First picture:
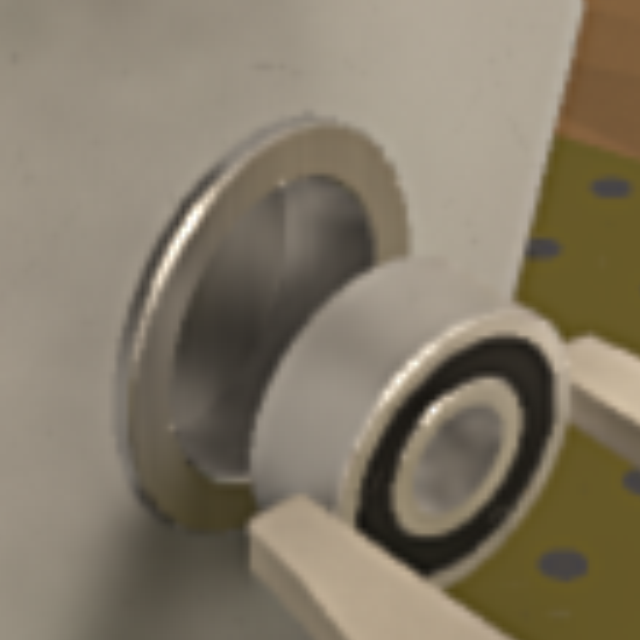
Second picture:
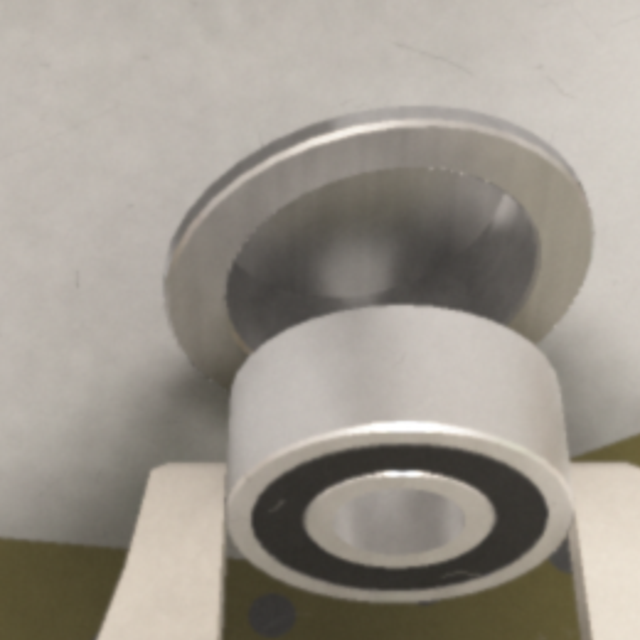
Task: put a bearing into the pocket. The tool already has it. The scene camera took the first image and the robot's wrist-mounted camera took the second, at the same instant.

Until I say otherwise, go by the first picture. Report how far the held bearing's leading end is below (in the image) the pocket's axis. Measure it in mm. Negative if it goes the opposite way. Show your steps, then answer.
Leading end at [372, 399], pocket at [278, 330]
Gap along the axis ≈ 11.9 mm
Pushed straight in, it lands at [270, 354]
Its miss has a component of 25.6 px down in the image
Scale that way ≈ 11.0 px/mm
Offset = 25.6 / 11.0 = 2.3 mm
=> 2.3

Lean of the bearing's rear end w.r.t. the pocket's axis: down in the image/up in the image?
down

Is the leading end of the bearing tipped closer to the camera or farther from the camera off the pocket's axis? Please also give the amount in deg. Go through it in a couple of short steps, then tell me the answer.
Leading end at [372, 399]
10 mm back along its center line: [449, 452]
If it were straight, that would be at [461, 439]
The difference has a component of 4.6 px closer to the camera
At about 5.71 px/mm, that's 4.6 / 5.71 = 0.8 mm
Its rear end leans asin(0.8 / 10) = 5° that way, so its leading end points farther from the camera
=> farther, 5 degrees
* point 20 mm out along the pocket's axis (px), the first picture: [453, 406]
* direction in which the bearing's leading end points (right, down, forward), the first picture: [-0.66, -0.38, 0.65]
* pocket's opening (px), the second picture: [383, 284]
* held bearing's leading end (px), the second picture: [394, 404]
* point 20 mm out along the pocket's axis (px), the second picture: [430, 468]
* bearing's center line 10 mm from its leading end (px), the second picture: [398, 509]
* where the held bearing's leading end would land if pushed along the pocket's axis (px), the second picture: [369, 300]

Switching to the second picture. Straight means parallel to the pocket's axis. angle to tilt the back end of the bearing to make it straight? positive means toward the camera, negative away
+2°

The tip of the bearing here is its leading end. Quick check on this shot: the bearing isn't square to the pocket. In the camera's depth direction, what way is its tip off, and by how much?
Toward the camera, 2°
